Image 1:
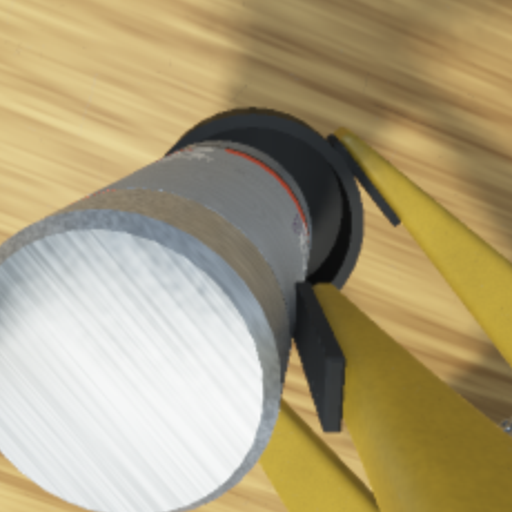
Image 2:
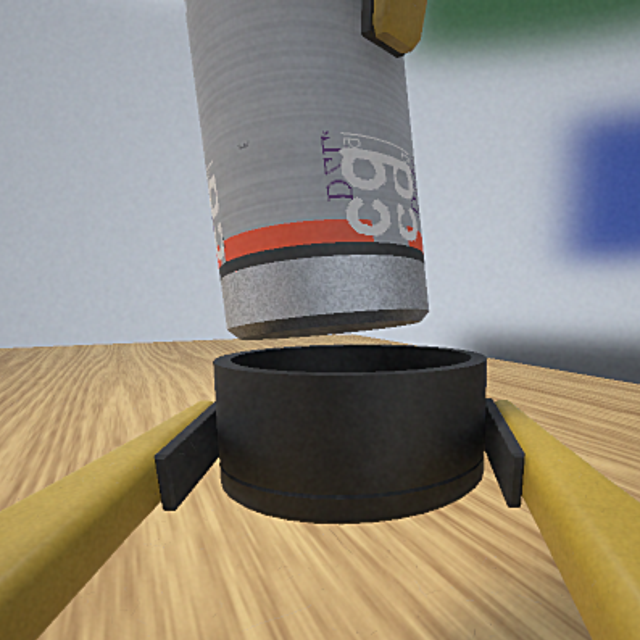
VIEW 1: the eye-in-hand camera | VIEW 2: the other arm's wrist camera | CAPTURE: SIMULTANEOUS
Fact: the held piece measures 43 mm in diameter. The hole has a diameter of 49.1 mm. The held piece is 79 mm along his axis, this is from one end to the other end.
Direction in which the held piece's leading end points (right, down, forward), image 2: [0.10, 0.99, 0.07]
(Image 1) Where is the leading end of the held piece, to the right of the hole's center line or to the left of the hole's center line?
Left
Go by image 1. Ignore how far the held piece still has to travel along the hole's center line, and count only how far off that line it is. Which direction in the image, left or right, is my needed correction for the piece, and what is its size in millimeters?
Right, 7.2 mm
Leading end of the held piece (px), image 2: (332, 330)
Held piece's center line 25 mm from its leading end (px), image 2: (319, 214)
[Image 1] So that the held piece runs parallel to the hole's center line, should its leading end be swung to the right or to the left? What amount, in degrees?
8° left
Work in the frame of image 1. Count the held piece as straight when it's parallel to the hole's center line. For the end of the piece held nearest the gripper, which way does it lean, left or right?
left
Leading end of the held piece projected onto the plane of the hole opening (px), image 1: (222, 225)
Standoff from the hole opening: 4.9 mm
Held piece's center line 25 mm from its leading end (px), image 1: (199, 260)
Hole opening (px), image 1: (251, 228)
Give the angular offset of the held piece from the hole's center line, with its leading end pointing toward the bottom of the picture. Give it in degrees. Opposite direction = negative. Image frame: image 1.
0
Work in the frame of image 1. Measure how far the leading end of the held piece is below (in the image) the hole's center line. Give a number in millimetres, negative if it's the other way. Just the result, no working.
-0.6
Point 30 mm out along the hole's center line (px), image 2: (352, 206)
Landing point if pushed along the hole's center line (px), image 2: (333, 353)
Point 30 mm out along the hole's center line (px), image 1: (251, 264)
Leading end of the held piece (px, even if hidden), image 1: (221, 230)
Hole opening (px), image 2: (354, 355)
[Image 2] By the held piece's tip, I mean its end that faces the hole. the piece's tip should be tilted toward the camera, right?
no
